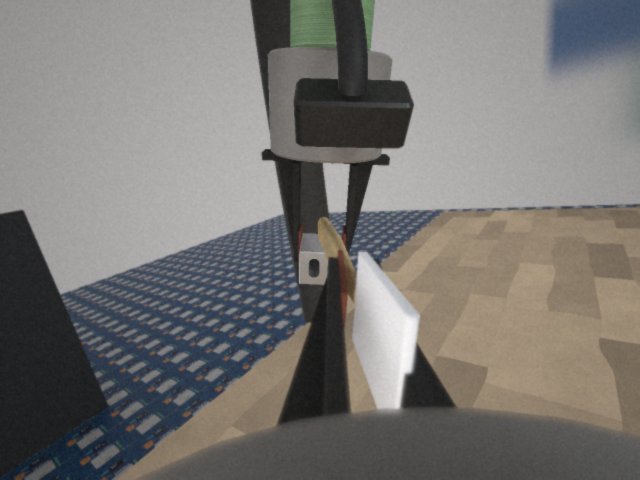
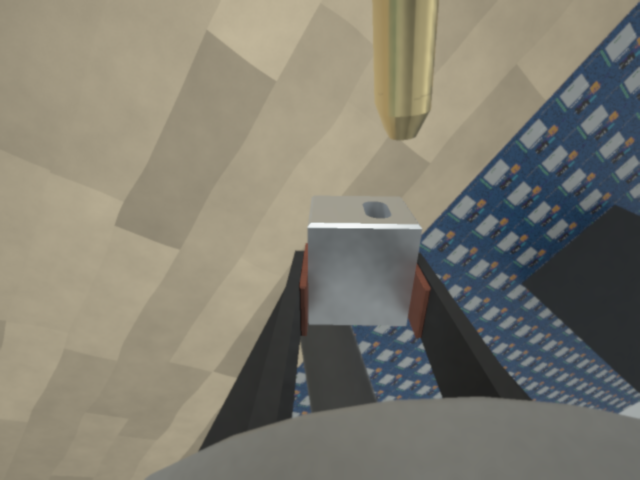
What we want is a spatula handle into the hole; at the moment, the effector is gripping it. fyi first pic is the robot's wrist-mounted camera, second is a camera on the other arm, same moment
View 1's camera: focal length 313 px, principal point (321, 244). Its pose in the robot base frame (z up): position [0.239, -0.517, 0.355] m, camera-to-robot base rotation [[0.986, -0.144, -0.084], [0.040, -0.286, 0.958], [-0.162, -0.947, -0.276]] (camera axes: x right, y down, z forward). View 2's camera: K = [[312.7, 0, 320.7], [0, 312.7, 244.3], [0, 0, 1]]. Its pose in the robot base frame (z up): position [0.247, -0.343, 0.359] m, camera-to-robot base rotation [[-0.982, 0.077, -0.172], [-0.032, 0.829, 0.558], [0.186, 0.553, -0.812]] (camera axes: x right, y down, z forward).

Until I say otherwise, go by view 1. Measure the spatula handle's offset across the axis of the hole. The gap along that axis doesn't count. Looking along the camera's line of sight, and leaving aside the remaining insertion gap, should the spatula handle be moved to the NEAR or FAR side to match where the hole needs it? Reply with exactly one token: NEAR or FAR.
FAR
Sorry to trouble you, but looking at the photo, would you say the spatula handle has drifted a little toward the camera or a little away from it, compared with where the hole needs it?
toward
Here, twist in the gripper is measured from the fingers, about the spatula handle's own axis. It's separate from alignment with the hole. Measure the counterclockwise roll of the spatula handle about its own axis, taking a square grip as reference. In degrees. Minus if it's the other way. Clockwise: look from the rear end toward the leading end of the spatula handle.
1
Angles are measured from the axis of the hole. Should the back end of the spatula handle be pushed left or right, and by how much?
Left, 7°
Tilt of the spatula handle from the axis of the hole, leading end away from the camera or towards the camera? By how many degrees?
8° away
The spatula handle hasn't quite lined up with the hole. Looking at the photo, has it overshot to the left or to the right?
It has overshot to the right.
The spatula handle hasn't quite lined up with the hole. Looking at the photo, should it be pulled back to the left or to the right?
It should be pulled back to the left.
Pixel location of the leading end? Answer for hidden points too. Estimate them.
(322, 227)
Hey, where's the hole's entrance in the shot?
(314, 268)
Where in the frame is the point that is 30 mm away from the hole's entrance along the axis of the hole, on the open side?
(312, 289)
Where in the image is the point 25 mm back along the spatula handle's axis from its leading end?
(328, 237)
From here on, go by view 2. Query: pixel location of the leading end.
(399, 132)
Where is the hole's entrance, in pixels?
(376, 209)
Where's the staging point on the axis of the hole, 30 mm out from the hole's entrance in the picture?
(385, 109)
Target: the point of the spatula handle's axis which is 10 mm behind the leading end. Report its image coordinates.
(401, 58)
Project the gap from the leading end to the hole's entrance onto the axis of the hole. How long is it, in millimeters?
29.1 mm
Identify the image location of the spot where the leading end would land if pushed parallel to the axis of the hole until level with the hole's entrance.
(382, 286)
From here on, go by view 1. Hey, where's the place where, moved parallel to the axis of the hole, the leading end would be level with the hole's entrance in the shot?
(323, 212)
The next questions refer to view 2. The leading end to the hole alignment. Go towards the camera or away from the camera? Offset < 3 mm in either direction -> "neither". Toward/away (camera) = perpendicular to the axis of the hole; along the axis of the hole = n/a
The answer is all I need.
away
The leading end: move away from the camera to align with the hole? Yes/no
yes
